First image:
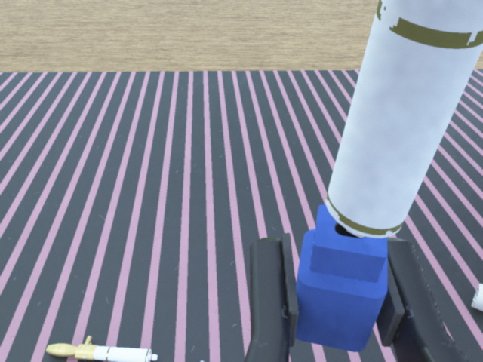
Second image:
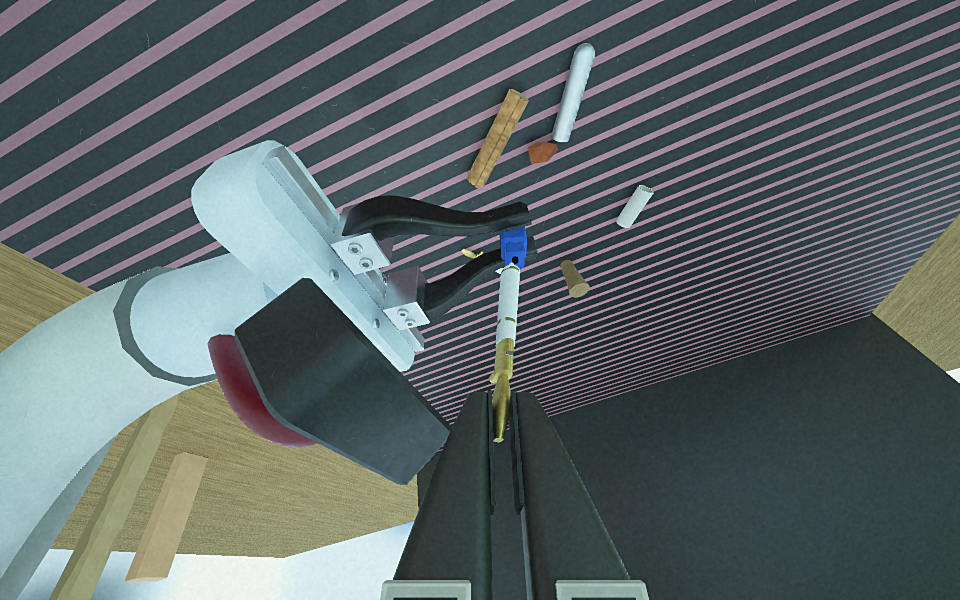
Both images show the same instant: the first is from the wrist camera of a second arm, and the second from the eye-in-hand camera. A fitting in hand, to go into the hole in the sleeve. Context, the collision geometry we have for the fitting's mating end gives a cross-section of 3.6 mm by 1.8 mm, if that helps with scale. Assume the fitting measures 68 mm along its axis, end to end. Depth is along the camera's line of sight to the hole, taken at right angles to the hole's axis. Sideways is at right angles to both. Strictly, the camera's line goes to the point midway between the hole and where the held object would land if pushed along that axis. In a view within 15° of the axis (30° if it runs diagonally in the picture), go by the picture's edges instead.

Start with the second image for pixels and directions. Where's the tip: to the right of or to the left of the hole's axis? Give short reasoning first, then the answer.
Tip at (510, 264), hole at (515, 260)
Gap along the axis ≈ 2.0 mm
Pushed straight in, it lands at (510, 261)
Its miss has a component of 4.7 px to the left
Scale that way ≈ 2.51 px/mm
Offset = 4.7 / 2.51 = 1.9 mm
So: left
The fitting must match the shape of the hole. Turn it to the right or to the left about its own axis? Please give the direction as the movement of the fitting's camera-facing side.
left
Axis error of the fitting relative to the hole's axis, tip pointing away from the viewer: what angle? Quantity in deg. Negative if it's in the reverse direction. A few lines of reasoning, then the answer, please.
Tip at (510, 264)
50 mm back along its center line: (502, 380)
If it were straight, that would be at (522, 378)
The difference has a component of 1.9 px away from the viewer
At about 1.61 px/mm, that's 1.9 / 1.61 = 1.2 mm
Its rear end leans asin(1.2 / 50) = 1° that way, so its tip points toward the viewer
So: -1
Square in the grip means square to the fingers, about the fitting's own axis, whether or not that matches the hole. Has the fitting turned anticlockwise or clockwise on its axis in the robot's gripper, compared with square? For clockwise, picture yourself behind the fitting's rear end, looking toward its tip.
clockwise
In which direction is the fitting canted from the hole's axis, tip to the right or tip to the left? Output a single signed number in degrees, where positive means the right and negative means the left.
+7
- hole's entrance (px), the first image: (351, 229)
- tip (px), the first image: (355, 230)
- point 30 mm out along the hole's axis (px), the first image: (406, 1)
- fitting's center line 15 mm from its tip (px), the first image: (385, 148)
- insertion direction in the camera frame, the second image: [0.00, -0.75, 0.67]
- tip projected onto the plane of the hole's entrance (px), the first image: (353, 240)
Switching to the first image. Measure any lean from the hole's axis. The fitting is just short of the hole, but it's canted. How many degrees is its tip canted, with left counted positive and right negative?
+3°
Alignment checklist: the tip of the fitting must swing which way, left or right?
right
